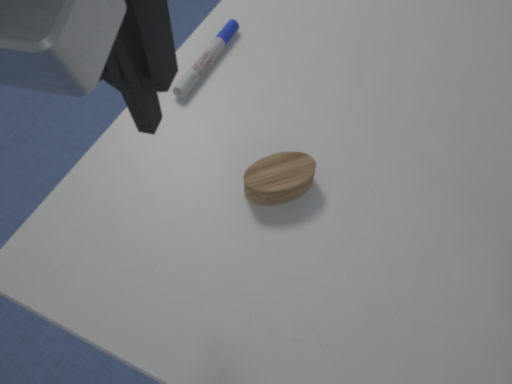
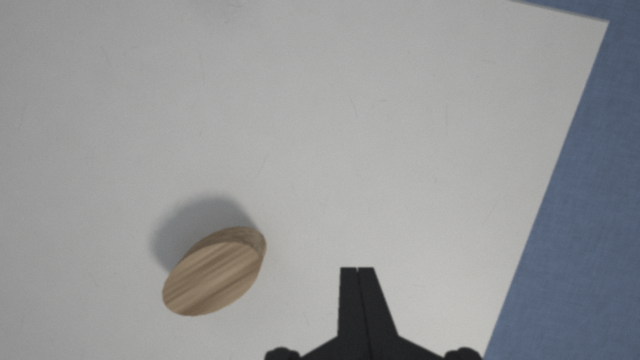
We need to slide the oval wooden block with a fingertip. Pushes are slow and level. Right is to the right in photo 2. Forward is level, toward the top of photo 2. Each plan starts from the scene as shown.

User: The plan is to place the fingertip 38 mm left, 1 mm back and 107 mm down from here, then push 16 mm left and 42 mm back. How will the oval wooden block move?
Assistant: It slides, and turns clockwise by about 15° (seen from above).

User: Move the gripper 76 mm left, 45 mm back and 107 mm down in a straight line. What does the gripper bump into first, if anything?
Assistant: The oval wooden block

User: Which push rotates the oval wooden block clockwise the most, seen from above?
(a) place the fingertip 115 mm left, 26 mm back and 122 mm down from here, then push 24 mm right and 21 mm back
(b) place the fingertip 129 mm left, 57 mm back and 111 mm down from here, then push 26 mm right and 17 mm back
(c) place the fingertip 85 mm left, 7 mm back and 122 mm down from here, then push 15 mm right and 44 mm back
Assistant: (c)

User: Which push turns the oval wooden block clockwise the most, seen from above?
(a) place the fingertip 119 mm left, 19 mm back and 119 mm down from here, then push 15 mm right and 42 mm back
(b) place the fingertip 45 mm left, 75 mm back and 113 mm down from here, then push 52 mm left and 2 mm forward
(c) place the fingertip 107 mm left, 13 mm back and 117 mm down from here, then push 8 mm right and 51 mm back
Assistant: (b)

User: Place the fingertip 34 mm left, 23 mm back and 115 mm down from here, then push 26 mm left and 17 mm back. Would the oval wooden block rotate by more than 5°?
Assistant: No

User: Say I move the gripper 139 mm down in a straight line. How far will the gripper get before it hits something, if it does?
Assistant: About 129 mm

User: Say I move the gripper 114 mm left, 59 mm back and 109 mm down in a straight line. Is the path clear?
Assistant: No.
